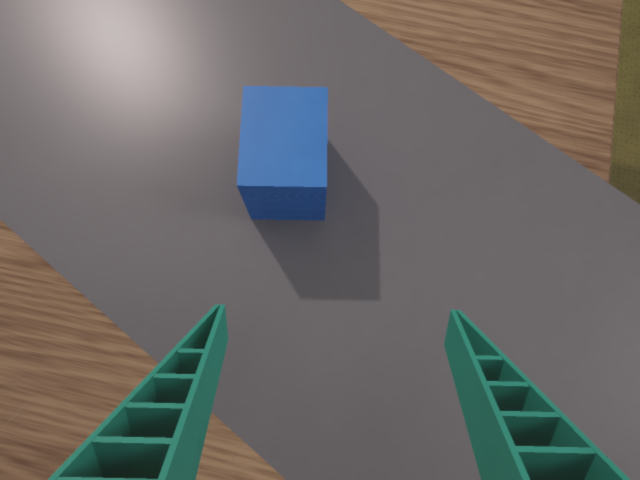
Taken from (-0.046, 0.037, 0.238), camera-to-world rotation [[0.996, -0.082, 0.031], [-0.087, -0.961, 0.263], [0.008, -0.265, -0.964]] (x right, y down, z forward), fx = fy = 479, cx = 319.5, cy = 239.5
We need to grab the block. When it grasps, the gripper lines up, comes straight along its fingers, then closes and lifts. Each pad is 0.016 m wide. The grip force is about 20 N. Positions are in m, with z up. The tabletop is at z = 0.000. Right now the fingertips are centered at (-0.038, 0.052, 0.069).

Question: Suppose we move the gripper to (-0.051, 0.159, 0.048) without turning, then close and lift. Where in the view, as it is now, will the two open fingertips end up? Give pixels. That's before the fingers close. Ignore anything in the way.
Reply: (197, 89) and (368, 93)

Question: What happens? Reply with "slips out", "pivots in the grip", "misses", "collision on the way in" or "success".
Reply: success

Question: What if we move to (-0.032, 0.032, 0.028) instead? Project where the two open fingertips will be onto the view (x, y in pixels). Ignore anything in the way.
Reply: (258, 378) and (442, 382)

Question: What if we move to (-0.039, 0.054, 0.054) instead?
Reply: (228, 322) and (431, 326)

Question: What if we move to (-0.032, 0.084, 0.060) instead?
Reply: (243, 240) and (443, 244)

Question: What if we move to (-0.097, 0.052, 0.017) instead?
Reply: (114, 345) and (285, 349)
